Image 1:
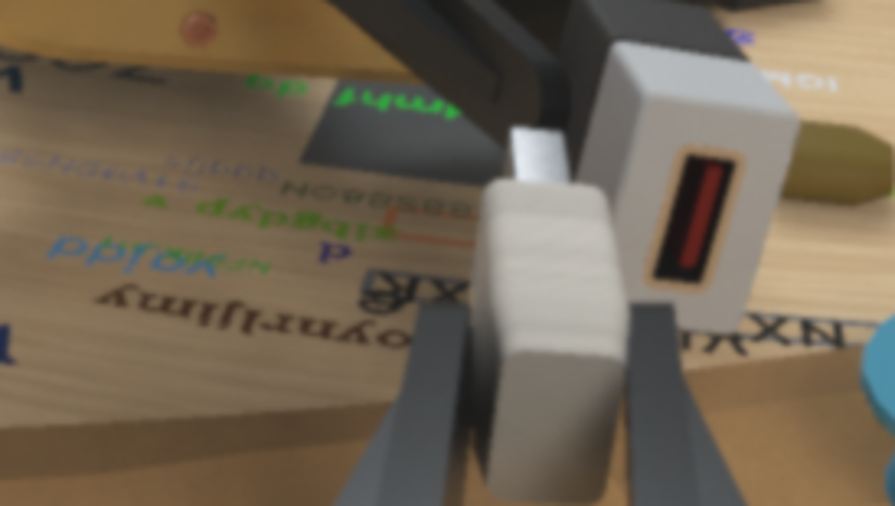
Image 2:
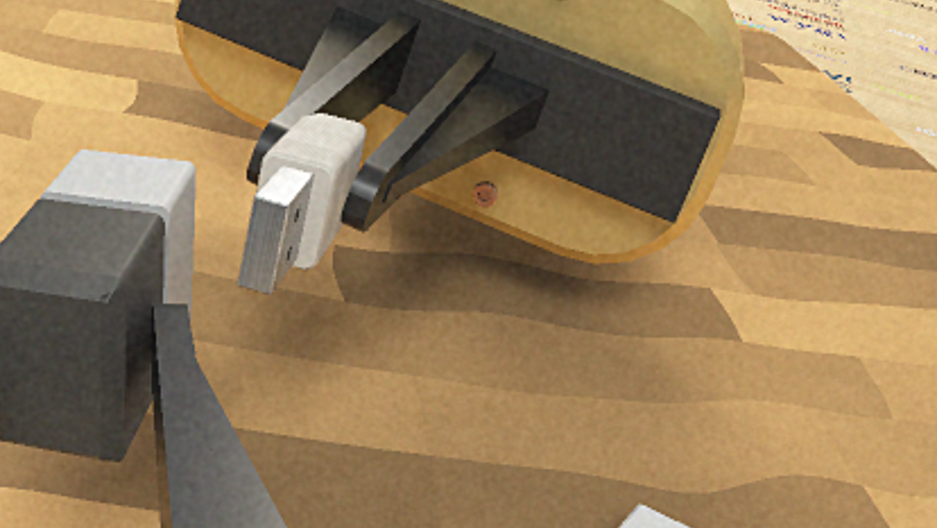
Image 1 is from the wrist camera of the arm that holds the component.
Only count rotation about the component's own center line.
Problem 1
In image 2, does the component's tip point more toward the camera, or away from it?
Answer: toward
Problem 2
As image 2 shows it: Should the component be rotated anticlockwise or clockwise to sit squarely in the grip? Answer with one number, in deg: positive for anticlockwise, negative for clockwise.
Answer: -7.7
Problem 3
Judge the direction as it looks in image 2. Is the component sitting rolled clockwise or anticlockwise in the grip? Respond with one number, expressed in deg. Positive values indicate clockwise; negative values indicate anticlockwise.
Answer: -7.7
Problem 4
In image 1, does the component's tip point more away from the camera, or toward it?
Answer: away
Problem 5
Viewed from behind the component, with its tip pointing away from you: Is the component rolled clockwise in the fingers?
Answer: yes
